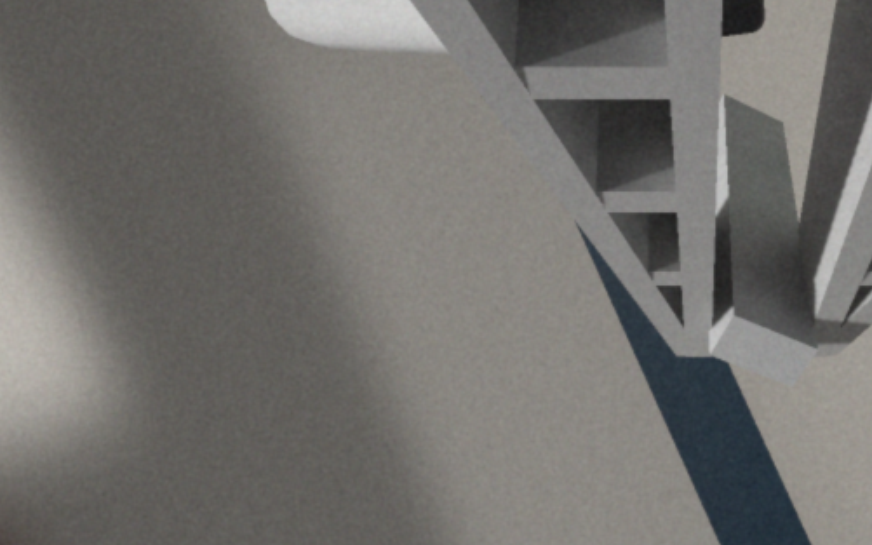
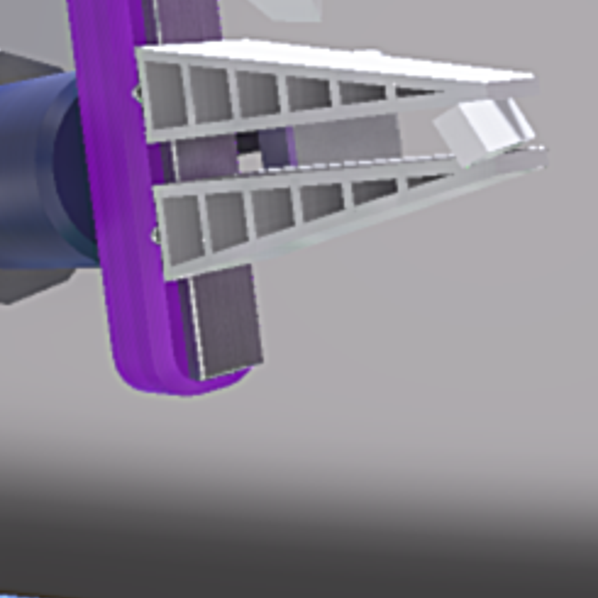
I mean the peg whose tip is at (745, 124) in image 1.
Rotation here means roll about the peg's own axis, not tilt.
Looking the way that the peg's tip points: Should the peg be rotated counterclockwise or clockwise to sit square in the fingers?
counterclockwise

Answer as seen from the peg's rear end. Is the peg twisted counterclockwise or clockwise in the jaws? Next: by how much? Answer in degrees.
clockwise, 26°

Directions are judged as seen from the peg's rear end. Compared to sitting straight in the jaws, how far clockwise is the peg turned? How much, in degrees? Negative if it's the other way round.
26

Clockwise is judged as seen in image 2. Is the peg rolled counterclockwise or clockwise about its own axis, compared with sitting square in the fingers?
counterclockwise
